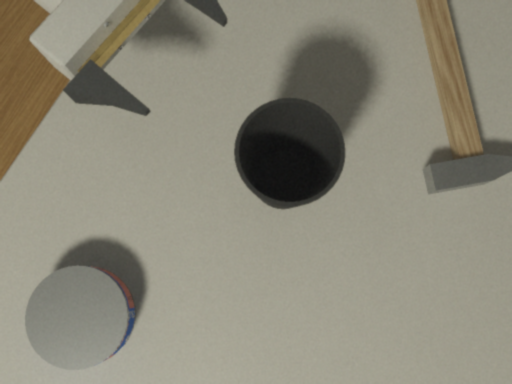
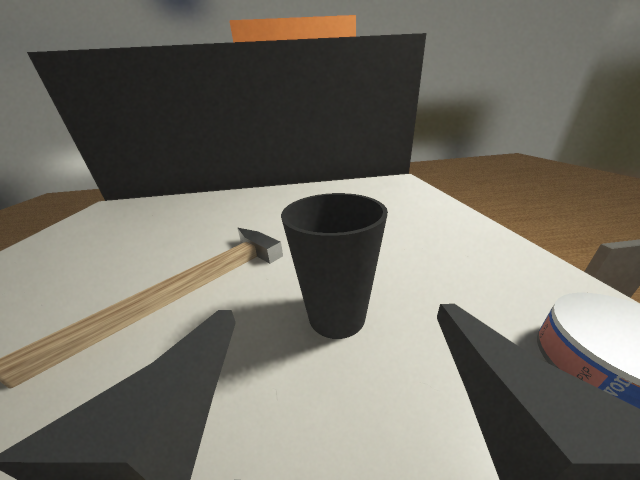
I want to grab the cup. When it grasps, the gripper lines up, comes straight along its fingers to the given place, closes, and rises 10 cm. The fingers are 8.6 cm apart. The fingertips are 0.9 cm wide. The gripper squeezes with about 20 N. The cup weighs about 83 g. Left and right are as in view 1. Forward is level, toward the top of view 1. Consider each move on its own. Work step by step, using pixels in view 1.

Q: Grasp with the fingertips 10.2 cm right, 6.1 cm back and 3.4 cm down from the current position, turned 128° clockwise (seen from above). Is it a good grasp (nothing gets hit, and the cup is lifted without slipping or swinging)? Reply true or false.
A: Open fingertips: (305, 104) and (332, 207)
Their height above the table: 7.5 cm
Way in: clear.
The fingers overlap it by 1.1 cm from their tips.
They meet a corner or a slope.
That's too steep for friction to hold.
Answer: false

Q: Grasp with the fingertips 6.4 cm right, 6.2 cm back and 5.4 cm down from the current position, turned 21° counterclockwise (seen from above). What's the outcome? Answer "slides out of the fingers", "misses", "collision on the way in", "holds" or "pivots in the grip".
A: Open fingertips: (253, 211) and (286, 114)
Their height above the table: 5.6 cm
Way in: clear.
The fingers overlap it by 2.1 cm from their tips.
Width at the pads: 6.2 cm
Once gripped, the pads press on it about 20° from head-on.
Weight: about 83 g
Center of mass: (285, 167)
The pads can hold that.
Answer: holds

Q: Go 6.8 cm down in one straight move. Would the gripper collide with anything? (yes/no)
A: Path of the gripper's tip: (187, 67) to (196, 95)
Height above the table: 11.0 cm to 4.1 cm
Nothing is in the way.
Answer: no
